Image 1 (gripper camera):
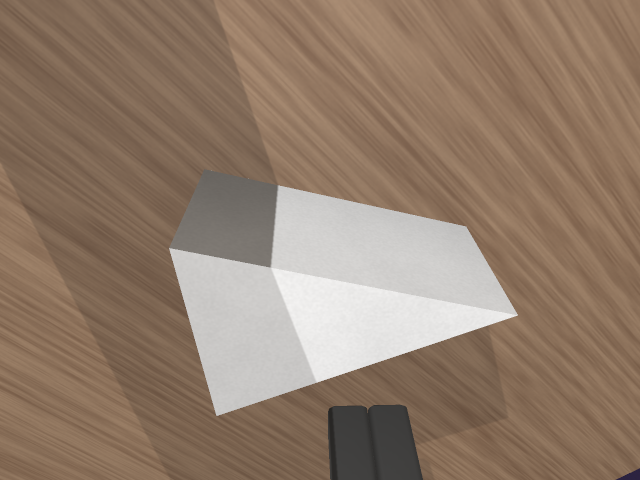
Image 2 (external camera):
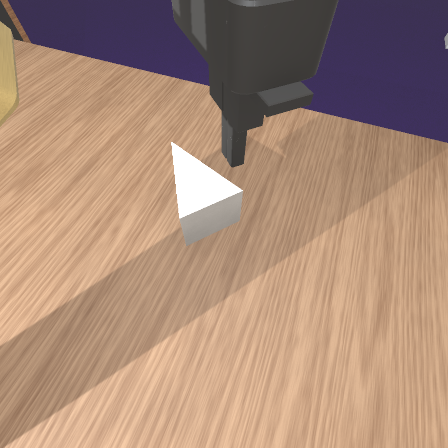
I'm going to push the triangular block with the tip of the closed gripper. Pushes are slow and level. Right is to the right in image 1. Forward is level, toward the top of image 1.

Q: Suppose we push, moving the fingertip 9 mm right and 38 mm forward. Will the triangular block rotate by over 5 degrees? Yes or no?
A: Yes

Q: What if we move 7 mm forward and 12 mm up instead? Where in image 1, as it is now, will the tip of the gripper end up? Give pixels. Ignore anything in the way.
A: (374, 438)

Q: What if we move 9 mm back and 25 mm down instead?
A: (356, 368)

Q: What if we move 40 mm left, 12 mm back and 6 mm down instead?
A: (218, 429)

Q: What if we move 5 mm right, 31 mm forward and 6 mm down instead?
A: (389, 303)

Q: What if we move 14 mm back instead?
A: (363, 450)

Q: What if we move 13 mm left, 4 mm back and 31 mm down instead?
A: (312, 346)

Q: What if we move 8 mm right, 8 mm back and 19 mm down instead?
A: (384, 381)
